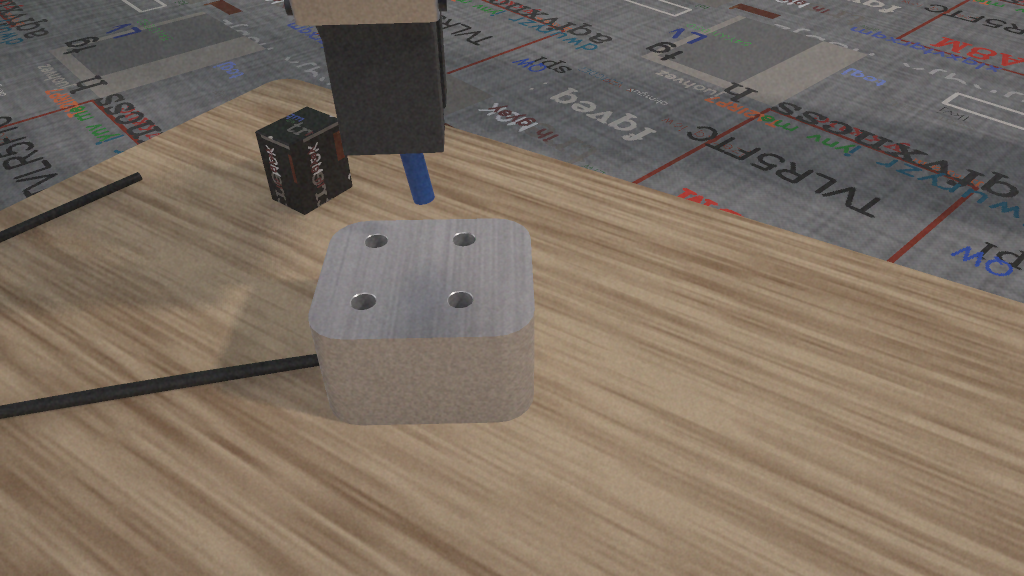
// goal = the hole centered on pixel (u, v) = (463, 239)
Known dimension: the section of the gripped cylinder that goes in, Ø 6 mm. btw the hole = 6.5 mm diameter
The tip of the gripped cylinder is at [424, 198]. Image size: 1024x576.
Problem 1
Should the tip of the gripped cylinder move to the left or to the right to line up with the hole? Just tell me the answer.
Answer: Right
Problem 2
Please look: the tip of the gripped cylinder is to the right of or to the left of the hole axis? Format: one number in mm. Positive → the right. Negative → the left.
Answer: -10.2
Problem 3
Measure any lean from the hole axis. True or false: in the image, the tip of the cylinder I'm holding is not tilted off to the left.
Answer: True
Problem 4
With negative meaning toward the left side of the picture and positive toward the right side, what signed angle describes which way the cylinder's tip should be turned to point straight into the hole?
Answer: -8.4°
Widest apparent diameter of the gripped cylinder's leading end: 22 px
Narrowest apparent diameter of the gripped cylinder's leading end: 11 px
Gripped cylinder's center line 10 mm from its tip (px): [415, 167]
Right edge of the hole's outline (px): [475, 238]
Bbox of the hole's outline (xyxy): [452, 232, 475, 245]
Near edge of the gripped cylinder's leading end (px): [424, 204]
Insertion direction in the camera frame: [0.01, 0.77, 0.64]
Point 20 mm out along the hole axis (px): [459, 179]
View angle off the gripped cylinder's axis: 58.7°
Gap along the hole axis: 13.9 mm
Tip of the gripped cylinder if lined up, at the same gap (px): [461, 198]
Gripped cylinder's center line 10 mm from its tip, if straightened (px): [420, 166]
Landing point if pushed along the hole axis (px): [428, 239]
